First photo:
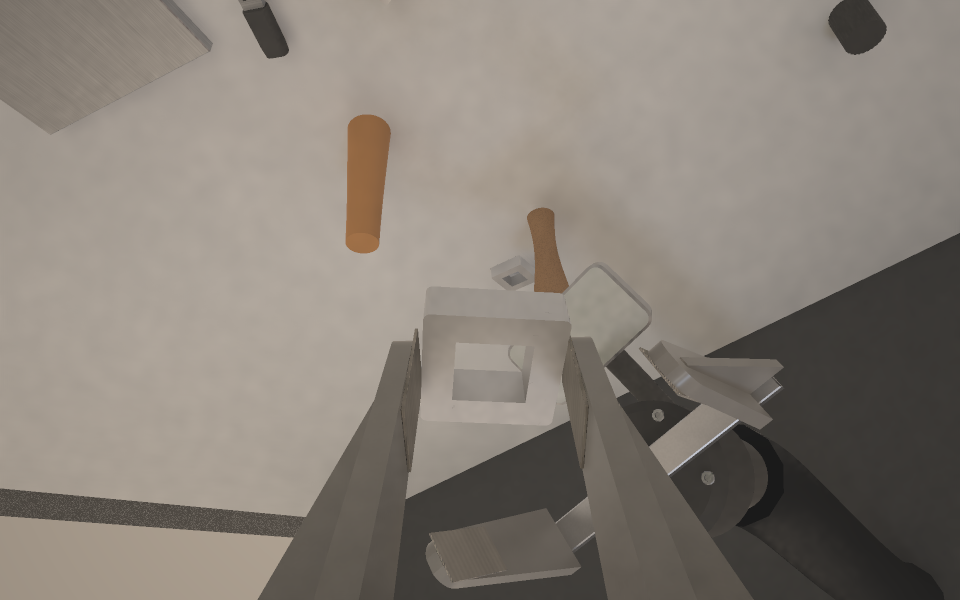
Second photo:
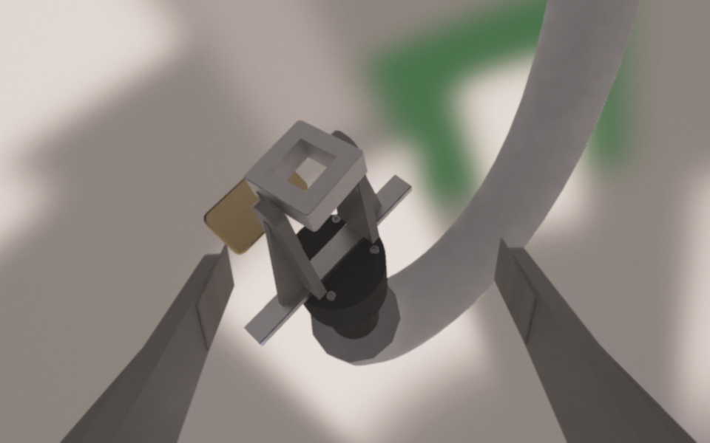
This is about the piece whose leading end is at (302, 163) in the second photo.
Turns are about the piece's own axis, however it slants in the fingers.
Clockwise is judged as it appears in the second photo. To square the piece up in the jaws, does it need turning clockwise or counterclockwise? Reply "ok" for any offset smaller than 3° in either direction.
clockwise
